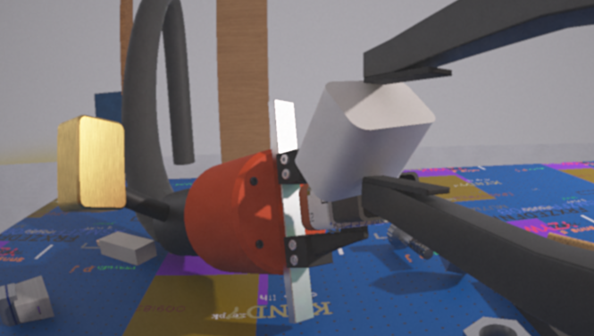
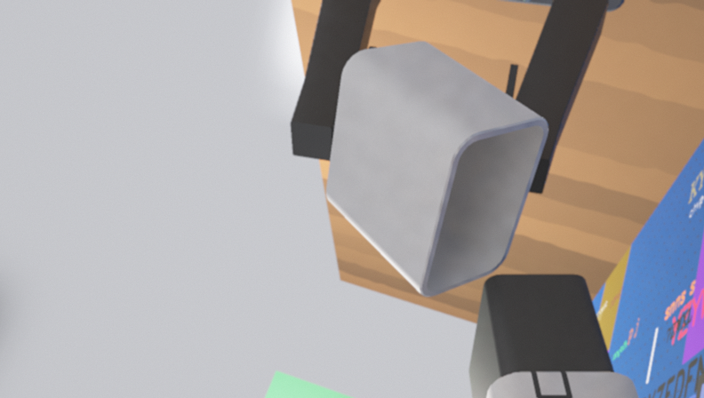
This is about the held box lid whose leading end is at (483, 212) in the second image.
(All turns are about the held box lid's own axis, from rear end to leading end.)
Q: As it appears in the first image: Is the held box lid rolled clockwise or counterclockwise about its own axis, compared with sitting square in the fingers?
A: Counterclockwise
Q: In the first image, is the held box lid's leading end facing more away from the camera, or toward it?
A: Away
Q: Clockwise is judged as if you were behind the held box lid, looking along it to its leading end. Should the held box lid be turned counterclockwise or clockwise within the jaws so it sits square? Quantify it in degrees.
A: Clockwise, 9 degrees
